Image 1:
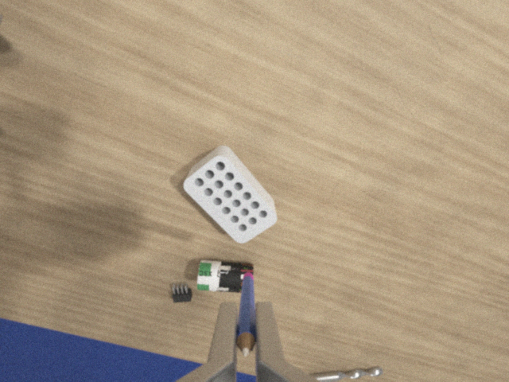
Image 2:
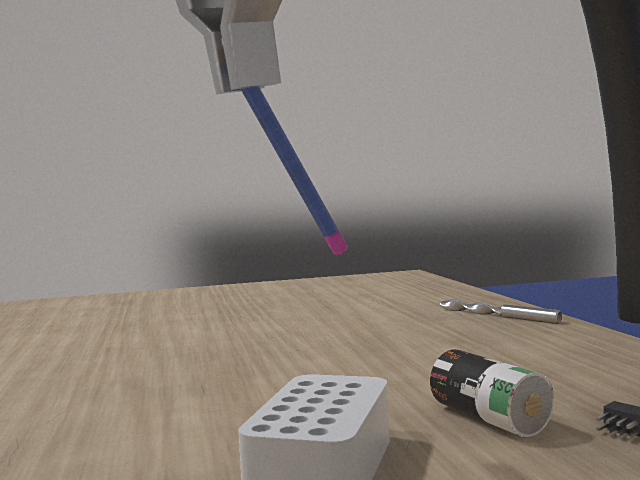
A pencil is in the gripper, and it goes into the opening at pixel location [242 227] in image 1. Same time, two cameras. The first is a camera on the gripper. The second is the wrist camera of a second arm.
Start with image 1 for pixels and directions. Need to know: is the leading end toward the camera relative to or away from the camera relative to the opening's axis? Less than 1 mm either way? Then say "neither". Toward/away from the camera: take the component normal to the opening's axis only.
neither
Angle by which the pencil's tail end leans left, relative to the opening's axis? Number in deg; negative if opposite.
+1.1
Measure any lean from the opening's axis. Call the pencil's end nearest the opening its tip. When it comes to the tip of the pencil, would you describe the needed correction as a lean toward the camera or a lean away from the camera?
Toward
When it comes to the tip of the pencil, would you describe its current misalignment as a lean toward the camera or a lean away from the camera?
Away
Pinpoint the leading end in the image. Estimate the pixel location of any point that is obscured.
(248, 277)
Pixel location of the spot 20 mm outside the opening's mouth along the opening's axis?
(242, 240)
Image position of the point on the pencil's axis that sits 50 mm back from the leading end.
(247, 297)
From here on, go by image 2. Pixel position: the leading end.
(341, 251)
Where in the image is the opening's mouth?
(353, 385)
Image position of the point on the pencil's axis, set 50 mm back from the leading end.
(293, 166)
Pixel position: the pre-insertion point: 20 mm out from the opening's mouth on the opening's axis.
(351, 346)
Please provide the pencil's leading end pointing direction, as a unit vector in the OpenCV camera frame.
[0.46, 0.80, 0.38]
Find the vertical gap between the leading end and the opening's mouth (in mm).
67.4 mm
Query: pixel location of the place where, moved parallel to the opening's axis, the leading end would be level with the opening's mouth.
(346, 383)
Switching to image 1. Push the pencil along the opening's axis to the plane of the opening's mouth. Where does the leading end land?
(247, 227)
